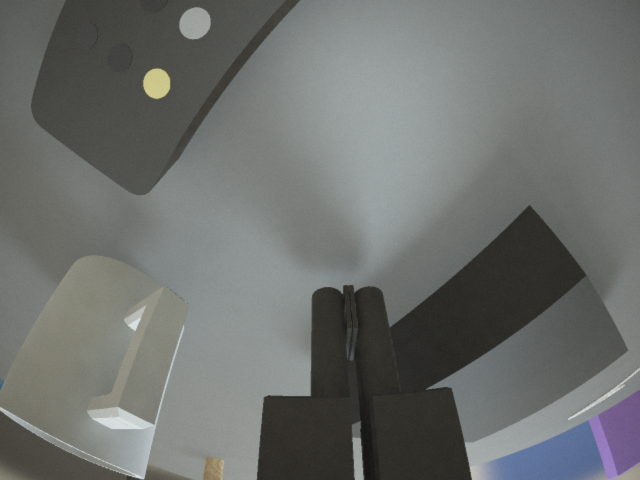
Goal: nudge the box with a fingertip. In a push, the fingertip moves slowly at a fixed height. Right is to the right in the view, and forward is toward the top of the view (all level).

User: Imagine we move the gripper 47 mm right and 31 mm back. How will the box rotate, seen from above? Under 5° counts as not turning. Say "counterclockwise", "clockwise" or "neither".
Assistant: neither

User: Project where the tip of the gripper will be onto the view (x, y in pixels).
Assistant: [442, 341]

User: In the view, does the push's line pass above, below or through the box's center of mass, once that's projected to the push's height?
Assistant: Through it

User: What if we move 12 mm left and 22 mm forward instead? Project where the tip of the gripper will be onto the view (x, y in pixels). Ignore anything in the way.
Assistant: [313, 258]
